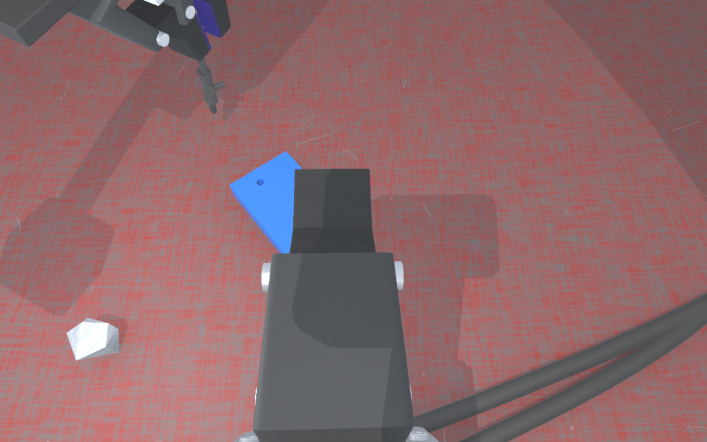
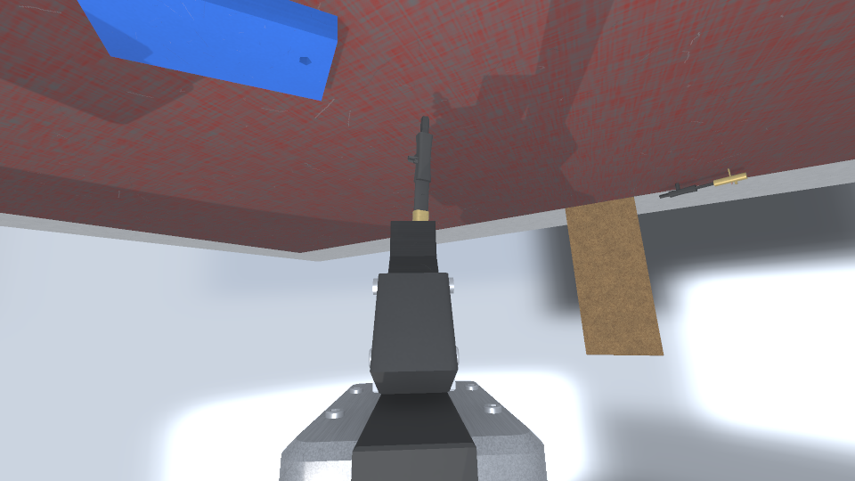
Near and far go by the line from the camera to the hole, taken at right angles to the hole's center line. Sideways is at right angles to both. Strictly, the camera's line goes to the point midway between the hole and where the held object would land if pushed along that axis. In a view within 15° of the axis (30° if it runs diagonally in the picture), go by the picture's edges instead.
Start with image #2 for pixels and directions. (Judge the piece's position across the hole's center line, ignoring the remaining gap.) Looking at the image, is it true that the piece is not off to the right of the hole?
No

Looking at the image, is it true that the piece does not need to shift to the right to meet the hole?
Yes

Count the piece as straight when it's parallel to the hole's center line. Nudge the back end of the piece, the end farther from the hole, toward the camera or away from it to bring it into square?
Toward the camera

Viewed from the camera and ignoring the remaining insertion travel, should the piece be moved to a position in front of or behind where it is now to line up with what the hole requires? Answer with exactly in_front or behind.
in_front

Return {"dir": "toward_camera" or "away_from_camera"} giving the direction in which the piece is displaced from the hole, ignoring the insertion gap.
{"dir": "away_from_camera"}

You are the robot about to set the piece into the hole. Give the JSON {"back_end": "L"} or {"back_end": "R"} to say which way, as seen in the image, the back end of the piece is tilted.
{"back_end": "L"}

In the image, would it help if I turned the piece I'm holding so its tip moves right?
No
